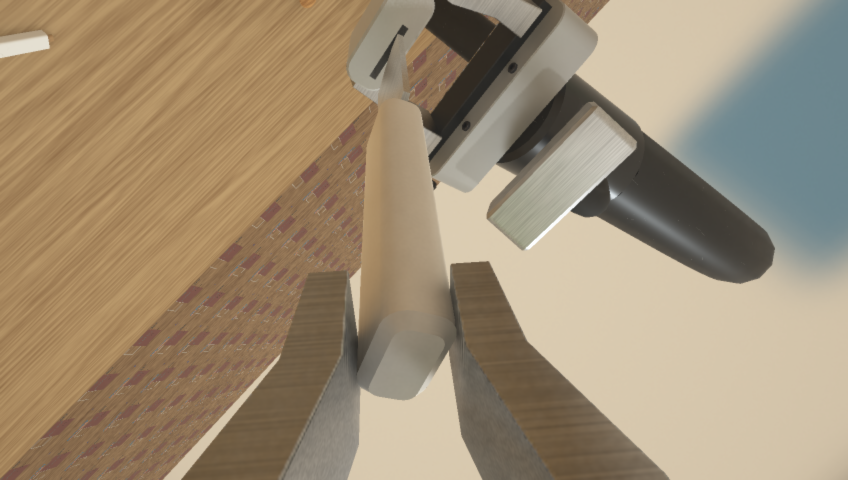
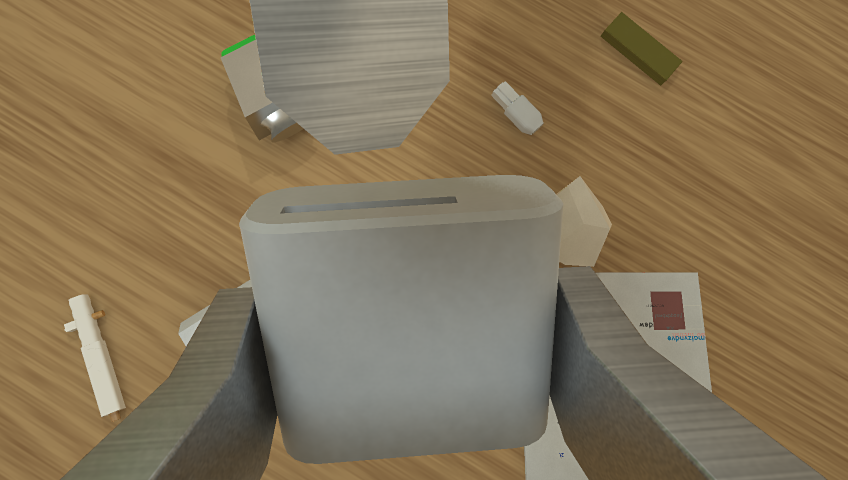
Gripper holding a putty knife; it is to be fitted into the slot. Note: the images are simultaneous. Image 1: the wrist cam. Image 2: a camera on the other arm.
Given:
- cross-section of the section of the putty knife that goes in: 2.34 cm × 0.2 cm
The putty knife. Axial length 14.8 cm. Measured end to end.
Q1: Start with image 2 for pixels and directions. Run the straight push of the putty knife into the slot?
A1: Not yet. Twist the putty knife 15 deg clockwise, as seen from its rear end. Then push it straight in.
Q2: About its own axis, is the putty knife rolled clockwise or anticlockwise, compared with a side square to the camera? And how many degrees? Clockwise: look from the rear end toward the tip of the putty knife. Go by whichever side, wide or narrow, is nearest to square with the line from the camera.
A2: 11 deg anticlockwise
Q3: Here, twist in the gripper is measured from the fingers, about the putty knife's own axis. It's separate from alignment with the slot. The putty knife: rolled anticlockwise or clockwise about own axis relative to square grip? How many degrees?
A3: 22 deg clockwise
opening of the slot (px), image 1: [388, 52]
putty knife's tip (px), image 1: [389, 58]
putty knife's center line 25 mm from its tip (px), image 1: [390, 81]
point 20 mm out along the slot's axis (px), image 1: [389, 69]
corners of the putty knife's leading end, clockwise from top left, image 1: [392, 47], [394, 48], [387, 69], [385, 69]
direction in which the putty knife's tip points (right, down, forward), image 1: [-0.07, -0.60, 0.79]
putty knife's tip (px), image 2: [366, 150]
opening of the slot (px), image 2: [369, 204]
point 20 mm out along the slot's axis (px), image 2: [356, 51]
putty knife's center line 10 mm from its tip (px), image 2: [359, 71]
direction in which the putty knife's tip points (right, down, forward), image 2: [0.05, 0.92, 0.39]
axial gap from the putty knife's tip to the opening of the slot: 0.0078 m
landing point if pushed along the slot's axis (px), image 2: [371, 205]
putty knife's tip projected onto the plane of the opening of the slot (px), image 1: [389, 52]
